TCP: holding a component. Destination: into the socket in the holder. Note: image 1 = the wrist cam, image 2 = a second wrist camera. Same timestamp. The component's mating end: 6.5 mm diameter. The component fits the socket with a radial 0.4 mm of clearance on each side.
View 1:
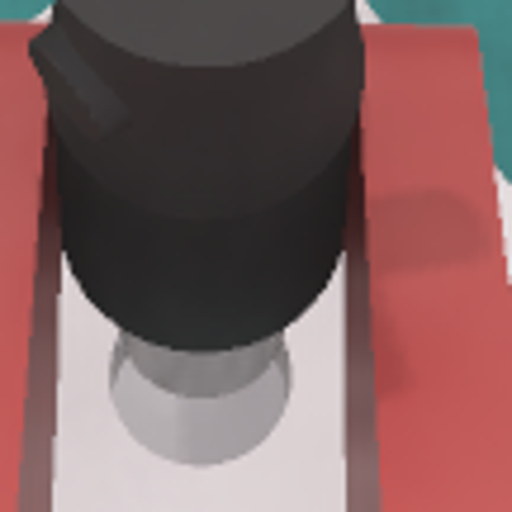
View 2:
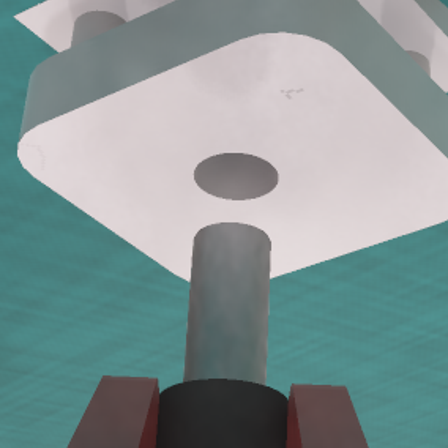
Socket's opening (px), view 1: (200, 375)
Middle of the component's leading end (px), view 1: (201, 319)
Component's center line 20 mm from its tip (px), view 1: (203, 160)
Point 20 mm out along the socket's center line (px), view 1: (200, 278)
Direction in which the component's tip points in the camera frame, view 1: [0.02, 0.31, 0.95]
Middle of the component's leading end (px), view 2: (232, 239)
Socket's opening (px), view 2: (236, 177)
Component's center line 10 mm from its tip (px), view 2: (226, 353)
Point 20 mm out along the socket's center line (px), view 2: (224, 397)
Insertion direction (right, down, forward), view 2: [0.01, -0.78, 0.63]
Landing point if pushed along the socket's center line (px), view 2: (235, 185)
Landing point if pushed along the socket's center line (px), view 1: (201, 343)
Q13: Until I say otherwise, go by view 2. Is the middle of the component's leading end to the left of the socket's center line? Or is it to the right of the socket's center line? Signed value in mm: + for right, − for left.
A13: 0.0
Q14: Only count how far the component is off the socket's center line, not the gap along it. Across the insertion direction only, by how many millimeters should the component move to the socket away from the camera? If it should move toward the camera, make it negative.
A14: -1.3 mm
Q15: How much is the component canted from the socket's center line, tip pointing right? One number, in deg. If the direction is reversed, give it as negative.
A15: 0
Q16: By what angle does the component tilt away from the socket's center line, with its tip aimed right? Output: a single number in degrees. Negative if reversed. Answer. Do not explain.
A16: 0
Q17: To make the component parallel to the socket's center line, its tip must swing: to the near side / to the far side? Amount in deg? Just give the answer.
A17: 5 degrees to the far side
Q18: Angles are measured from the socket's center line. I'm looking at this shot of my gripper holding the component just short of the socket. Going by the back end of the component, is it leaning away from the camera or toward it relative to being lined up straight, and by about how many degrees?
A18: Away from the camera, 5°
